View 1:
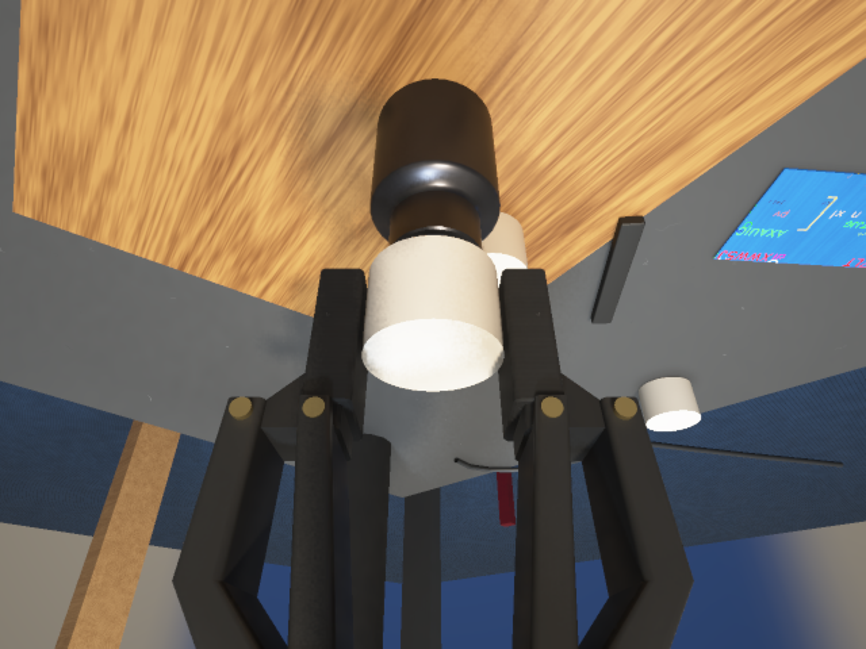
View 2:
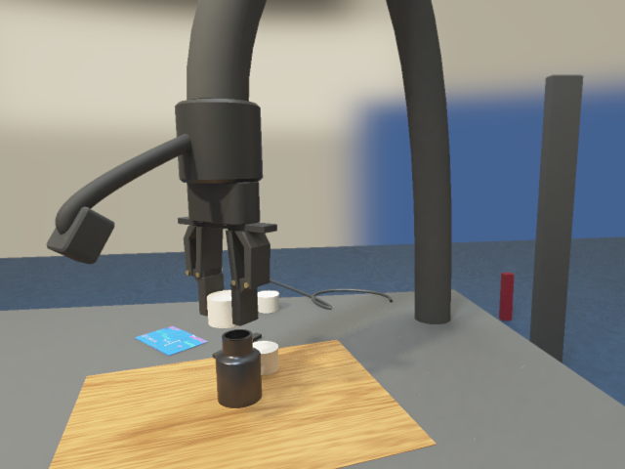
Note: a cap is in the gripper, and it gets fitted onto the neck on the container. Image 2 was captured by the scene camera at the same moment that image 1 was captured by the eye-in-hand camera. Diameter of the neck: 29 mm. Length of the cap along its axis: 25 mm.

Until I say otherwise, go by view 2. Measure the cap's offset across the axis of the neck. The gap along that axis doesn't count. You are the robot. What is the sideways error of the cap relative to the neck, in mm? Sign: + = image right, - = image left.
-8 mm
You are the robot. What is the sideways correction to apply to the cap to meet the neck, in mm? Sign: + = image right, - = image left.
+8 mm
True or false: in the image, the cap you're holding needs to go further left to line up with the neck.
False
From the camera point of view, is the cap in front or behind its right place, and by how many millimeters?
In front, 8 mm
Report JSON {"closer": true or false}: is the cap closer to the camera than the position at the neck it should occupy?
{"closer": true}
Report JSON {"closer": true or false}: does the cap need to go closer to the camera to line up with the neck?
{"closer": false}
